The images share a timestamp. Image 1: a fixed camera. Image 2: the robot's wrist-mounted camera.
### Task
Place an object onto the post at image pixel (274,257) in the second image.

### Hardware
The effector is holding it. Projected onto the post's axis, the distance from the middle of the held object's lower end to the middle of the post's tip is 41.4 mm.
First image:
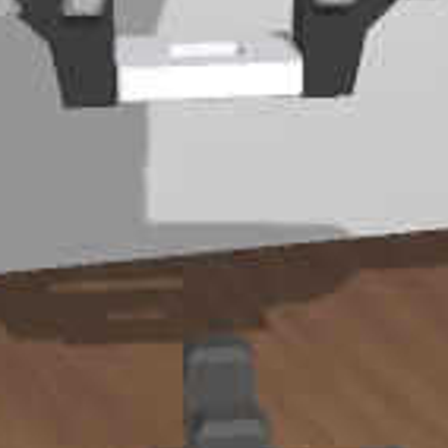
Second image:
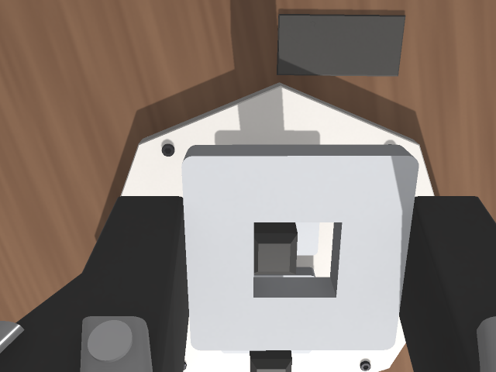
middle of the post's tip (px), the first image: [217, 341]
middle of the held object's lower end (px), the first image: [206, 82]
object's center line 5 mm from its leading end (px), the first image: [205, 54]
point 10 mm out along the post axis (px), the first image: [216, 287]
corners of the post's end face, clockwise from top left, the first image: [193, 335], [239, 333], [242, 346], [195, 348]
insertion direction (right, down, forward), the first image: [0.04, 0.91, 0.40]
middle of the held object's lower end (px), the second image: [292, 242]
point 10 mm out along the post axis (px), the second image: [276, 278]
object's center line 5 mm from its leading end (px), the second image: [295, 258]
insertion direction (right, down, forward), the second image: [0.00, -0.36, 0.93]
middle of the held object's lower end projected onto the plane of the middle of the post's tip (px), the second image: [277, 162]
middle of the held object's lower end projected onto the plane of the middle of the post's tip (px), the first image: [212, 301]

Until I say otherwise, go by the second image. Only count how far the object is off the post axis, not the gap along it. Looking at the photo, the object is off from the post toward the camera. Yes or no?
Yes

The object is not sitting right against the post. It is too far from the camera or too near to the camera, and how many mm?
Too near to the camera, by 26.1 mm.

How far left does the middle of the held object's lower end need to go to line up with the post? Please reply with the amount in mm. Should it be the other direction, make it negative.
4.1

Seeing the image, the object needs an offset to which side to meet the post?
The left

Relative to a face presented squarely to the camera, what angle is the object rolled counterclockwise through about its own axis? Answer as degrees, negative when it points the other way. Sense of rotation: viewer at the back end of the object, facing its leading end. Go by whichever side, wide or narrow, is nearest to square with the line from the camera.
-12

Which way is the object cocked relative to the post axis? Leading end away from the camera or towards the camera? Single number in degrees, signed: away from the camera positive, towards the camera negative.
0
